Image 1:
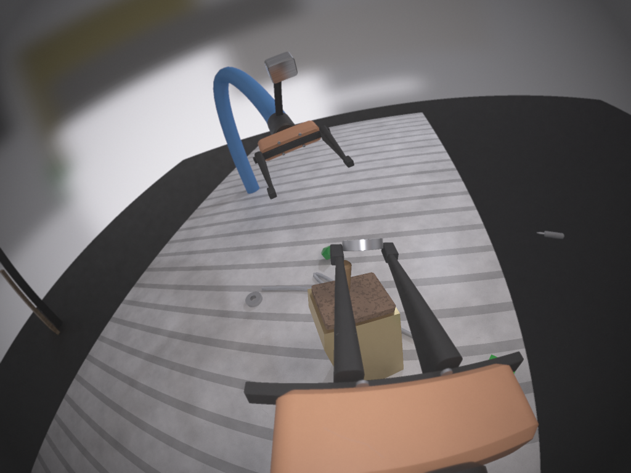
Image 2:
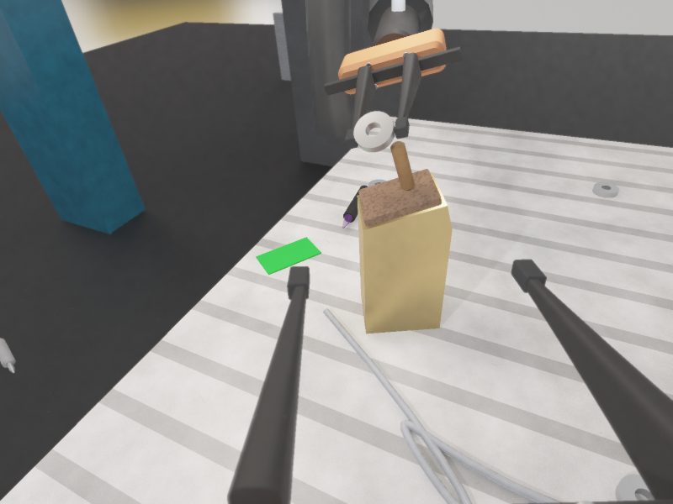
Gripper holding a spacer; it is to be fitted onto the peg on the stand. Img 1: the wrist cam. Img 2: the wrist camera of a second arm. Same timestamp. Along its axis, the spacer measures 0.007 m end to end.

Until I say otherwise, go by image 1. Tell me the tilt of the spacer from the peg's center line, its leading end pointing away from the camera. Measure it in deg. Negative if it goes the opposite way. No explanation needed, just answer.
-32.7
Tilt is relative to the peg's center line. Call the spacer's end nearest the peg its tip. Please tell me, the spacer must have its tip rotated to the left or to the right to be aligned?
To the left.
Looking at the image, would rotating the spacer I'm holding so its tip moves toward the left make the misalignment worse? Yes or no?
No
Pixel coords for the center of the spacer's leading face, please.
(363, 249)
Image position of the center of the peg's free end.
(344, 262)
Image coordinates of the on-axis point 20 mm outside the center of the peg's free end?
(345, 239)
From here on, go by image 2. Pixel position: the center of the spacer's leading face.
(375, 134)
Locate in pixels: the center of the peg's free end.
(396, 143)
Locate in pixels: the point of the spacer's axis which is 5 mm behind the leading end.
(373, 131)
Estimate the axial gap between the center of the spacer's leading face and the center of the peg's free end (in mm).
10.6 mm
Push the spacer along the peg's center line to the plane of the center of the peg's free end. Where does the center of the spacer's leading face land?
(379, 147)
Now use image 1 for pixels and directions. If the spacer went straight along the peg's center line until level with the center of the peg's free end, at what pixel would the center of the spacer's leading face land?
(362, 261)
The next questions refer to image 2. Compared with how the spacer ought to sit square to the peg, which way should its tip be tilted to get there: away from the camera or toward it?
Toward it
